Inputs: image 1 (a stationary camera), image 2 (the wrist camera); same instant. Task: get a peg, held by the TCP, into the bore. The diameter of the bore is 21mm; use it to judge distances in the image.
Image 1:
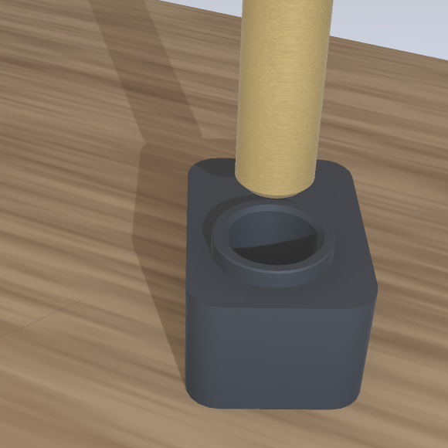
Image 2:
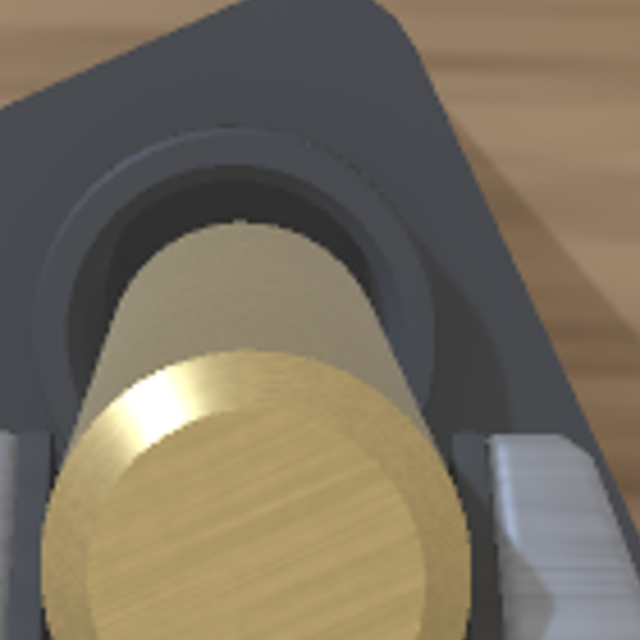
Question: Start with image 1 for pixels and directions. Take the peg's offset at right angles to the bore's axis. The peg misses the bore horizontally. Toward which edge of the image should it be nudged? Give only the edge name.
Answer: right
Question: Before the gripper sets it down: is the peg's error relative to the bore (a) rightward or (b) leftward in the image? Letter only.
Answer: b
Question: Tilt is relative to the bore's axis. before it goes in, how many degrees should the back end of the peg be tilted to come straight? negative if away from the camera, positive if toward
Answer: +2°
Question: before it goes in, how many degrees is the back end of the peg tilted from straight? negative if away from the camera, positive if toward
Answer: -2°
